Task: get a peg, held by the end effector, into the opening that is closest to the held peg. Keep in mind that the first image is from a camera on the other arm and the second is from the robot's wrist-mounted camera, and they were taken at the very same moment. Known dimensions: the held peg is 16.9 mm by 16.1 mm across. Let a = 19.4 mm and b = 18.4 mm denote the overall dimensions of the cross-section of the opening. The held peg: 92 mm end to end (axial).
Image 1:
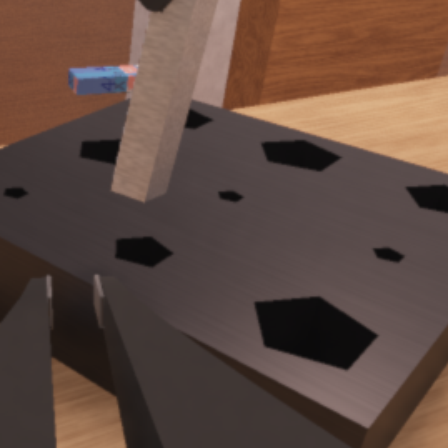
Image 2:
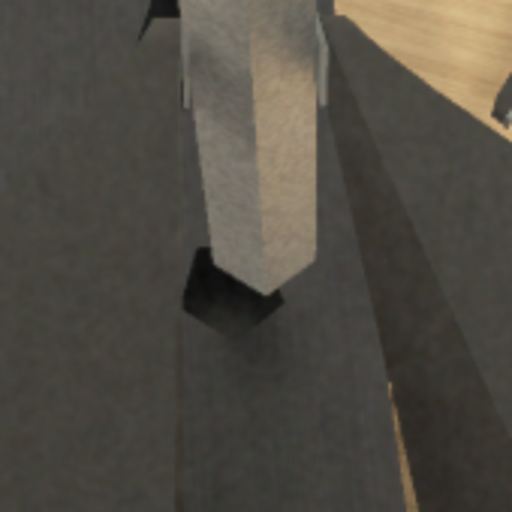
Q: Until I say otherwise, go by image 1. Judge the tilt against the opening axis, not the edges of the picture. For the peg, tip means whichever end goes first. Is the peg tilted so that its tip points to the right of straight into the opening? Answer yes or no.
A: no
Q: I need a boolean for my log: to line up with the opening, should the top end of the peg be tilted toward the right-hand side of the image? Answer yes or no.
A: no
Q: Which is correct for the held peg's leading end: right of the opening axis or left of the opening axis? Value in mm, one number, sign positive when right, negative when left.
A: -3.9
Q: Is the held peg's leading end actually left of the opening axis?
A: Yes
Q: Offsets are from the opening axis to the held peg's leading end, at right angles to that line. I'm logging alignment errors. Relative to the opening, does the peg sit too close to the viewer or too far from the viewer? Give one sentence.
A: It sits too close to the viewer.
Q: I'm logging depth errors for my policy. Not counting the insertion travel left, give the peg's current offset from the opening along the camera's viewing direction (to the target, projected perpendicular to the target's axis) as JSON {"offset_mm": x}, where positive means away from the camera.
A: {"offset_mm": -3.4}
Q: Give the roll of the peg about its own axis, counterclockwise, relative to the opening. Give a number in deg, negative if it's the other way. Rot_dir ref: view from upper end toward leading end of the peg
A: -2
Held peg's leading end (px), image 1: (136, 187)
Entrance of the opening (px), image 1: (141, 250)
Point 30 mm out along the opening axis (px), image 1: (152, 164)
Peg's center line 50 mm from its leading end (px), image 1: (177, 17)
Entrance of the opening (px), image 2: (231, 288)
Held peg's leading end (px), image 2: (263, 246)
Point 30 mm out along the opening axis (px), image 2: (233, 225)
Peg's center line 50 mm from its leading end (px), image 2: (252, 78)
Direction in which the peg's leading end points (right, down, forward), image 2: [0.10, 0.63, 0.77]
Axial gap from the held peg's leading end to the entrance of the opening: 23.6 mm
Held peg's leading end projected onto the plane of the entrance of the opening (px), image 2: (258, 294)
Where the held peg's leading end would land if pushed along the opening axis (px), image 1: (128, 254)
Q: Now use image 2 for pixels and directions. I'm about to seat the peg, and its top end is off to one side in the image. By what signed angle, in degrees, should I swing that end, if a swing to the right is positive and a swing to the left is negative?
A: 4°
